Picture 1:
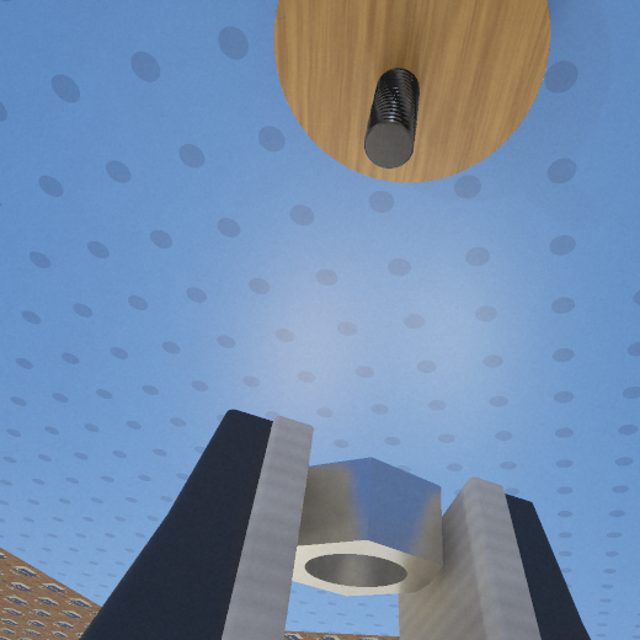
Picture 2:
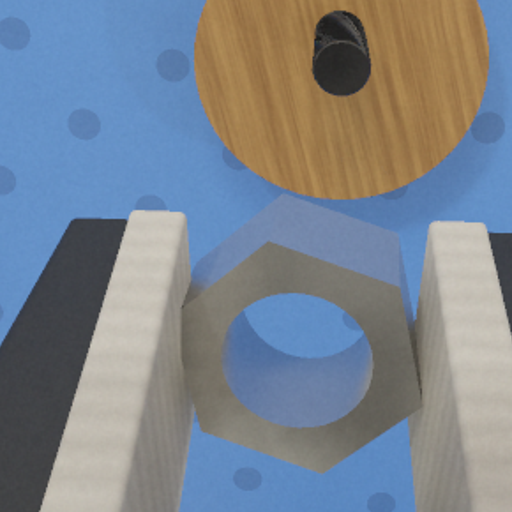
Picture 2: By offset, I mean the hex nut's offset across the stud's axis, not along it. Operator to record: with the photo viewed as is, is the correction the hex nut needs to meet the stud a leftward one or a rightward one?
Rightward

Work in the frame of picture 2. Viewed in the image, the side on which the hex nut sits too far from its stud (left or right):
Left

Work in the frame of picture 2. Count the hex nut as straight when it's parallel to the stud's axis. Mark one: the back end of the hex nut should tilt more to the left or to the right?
right

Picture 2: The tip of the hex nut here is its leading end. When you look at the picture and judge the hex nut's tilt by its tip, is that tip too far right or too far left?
The tip is too far right.

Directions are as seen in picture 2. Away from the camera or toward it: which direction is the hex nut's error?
Toward the camera.

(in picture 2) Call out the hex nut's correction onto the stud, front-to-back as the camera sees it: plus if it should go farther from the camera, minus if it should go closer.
+1.8 mm
